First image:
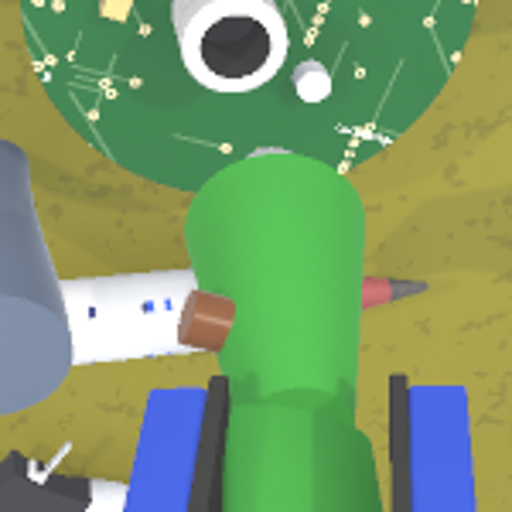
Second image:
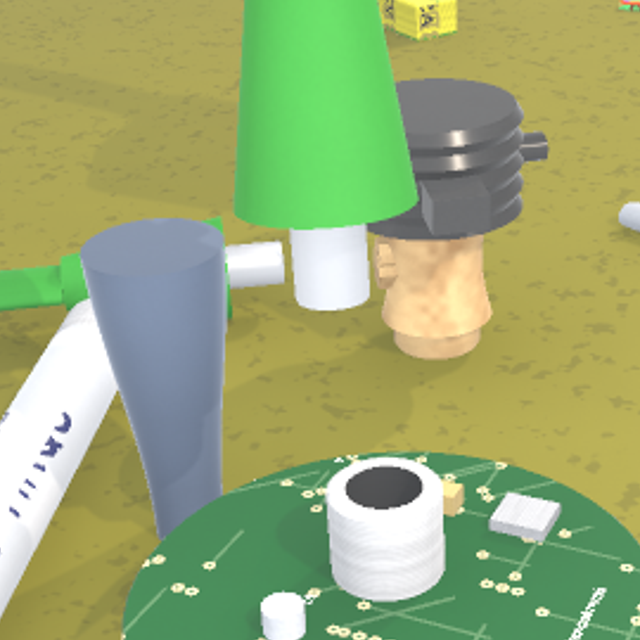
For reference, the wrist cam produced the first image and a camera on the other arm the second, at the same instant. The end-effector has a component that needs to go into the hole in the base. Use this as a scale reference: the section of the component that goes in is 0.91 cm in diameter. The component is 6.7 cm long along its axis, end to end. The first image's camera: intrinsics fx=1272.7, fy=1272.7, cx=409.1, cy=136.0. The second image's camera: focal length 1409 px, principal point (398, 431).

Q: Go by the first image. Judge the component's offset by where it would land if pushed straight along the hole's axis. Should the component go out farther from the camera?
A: No
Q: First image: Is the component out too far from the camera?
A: Yes
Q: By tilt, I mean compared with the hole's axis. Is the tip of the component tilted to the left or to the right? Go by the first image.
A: The tip is tilted to the right.
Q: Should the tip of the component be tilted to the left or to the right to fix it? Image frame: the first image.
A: The tip should be tilted to the left.
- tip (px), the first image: (270, 175)
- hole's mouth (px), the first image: (235, 47)
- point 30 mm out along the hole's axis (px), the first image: (273, 151)
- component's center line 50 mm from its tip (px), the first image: (300, 459)
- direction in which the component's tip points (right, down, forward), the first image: [-0.15, -0.52, 0.84]
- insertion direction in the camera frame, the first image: [-0.27, -0.50, 0.83]
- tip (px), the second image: (333, 298)
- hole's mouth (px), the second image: (384, 487)
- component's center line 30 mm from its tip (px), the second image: (314, 47)
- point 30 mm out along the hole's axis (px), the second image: (373, 280)
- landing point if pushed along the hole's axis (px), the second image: (346, 487)
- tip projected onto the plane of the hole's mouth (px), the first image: (236, 77)
